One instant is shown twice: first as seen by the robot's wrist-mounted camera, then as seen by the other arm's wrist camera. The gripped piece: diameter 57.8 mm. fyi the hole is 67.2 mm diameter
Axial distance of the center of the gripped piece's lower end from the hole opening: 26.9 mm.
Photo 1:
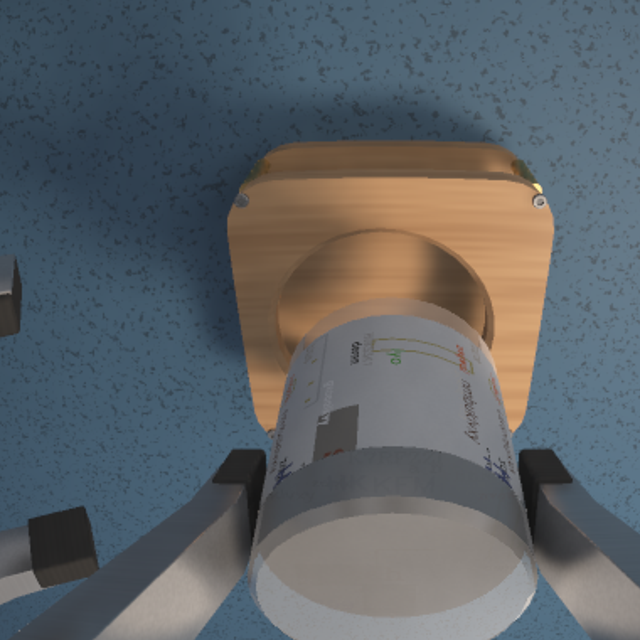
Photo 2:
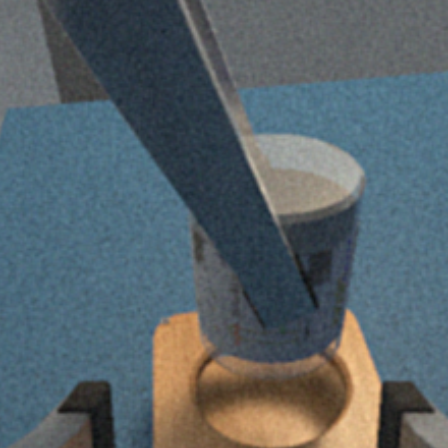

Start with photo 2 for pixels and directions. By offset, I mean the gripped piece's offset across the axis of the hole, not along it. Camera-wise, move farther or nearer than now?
Nearer
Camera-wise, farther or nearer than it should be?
Farther
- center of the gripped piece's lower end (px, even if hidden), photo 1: [392, 385]
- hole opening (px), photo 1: [381, 333]
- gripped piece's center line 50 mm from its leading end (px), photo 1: [392, 524]
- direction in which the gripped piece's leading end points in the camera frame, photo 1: [0.00, -0.64, 0.77]
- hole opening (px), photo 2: [270, 381]
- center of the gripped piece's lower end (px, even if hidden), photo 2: [270, 330]
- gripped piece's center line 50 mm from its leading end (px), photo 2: [273, 224]
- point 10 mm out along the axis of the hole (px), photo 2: [271, 365]
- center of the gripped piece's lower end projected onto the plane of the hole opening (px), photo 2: [269, 375]
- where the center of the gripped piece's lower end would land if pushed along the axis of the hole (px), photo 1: [391, 333]
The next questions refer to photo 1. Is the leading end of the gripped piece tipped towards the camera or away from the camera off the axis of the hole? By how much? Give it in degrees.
0°
